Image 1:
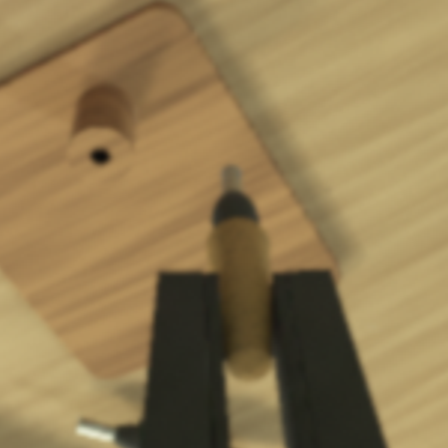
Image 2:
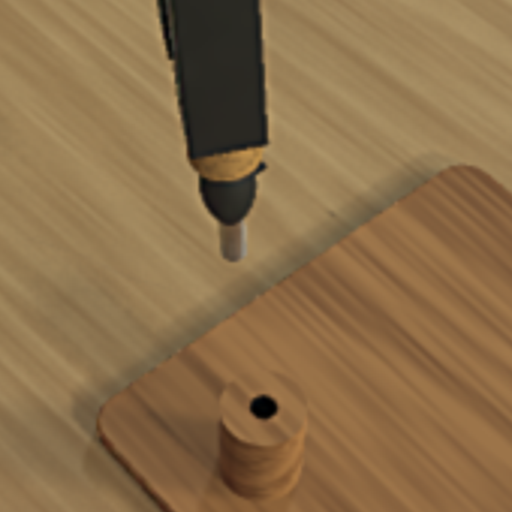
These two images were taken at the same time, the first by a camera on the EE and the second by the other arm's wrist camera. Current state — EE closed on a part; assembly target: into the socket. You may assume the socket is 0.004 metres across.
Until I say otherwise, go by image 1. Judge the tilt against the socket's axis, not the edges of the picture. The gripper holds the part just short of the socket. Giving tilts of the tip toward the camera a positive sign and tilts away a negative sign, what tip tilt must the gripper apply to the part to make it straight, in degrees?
+4°

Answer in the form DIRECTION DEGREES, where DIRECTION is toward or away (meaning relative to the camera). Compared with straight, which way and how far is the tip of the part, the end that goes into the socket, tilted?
away 4

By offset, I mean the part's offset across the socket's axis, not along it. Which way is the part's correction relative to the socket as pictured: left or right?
Left

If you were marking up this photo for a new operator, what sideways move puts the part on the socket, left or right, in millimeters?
Left, 23.1 mm
